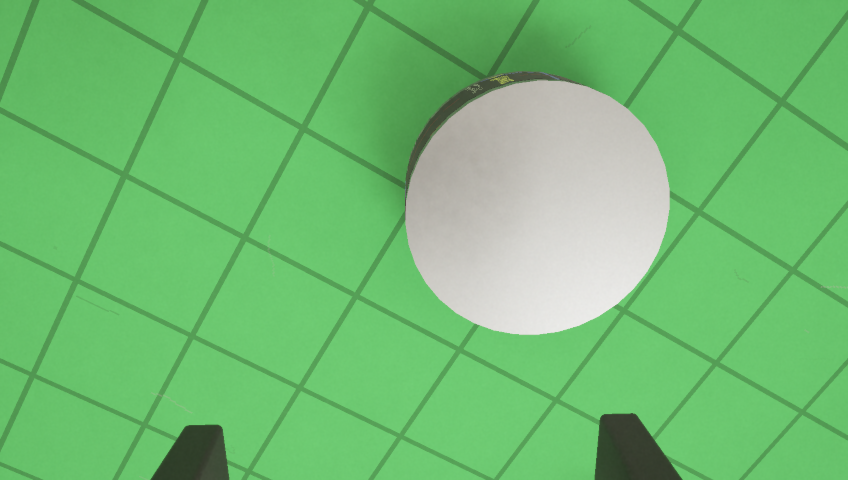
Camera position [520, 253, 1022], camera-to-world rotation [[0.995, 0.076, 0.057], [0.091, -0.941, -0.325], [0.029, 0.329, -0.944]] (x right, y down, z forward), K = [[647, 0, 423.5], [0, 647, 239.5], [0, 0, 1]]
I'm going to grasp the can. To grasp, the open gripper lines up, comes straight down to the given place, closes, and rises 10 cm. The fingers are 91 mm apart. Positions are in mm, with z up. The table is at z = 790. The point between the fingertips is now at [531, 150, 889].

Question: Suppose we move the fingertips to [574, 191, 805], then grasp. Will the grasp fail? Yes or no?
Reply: Yes

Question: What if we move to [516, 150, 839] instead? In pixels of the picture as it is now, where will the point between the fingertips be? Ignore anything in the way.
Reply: [365, 352]

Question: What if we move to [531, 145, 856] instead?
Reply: [410, 397]
